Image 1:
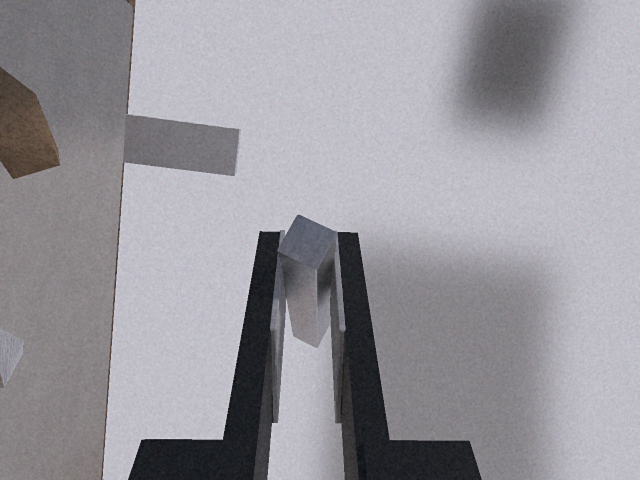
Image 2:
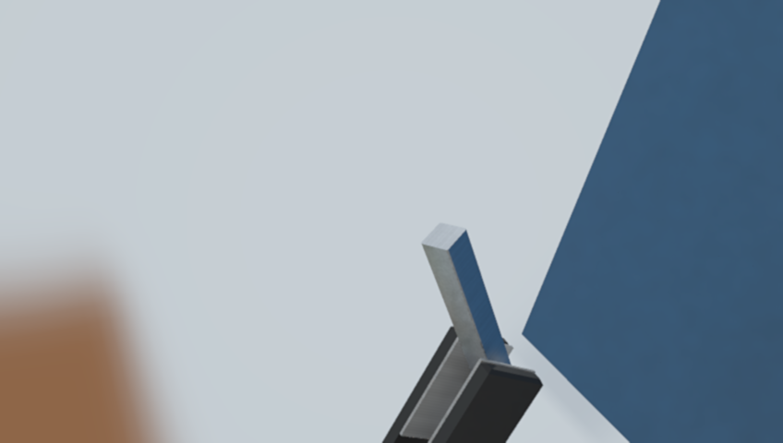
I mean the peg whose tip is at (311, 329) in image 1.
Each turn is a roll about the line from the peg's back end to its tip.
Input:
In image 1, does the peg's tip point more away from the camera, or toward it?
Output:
Away

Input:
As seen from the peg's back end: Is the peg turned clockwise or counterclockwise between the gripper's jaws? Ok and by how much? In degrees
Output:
Clockwise, 27 deg
